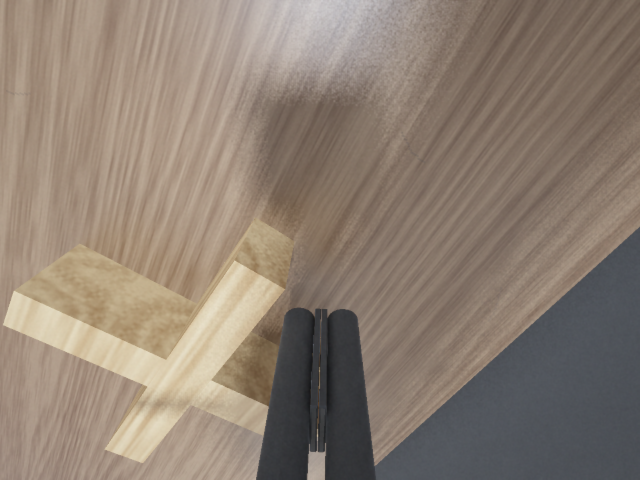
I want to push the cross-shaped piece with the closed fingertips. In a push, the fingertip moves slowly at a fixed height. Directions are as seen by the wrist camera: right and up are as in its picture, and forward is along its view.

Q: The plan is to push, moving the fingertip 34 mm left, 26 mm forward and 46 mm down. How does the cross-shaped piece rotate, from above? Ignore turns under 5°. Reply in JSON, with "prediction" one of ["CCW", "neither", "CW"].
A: {"prediction": "CW"}

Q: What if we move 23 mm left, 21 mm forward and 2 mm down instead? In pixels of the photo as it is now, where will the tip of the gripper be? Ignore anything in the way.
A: (266, 319)

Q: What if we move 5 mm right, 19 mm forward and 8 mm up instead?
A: (332, 297)
